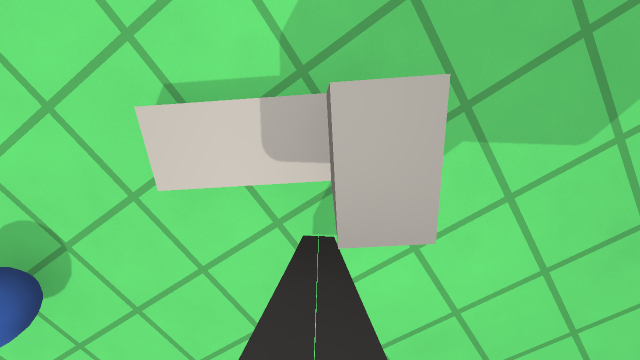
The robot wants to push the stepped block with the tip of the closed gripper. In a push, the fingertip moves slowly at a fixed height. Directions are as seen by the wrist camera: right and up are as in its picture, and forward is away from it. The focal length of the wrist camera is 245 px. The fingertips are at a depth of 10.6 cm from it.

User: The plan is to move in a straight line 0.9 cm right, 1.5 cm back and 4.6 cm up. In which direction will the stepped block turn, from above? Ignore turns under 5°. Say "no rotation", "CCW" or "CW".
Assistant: CCW

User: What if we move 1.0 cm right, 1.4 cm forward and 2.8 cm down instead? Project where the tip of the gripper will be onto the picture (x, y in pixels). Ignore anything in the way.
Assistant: (339, 293)

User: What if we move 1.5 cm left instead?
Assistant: (283, 244)
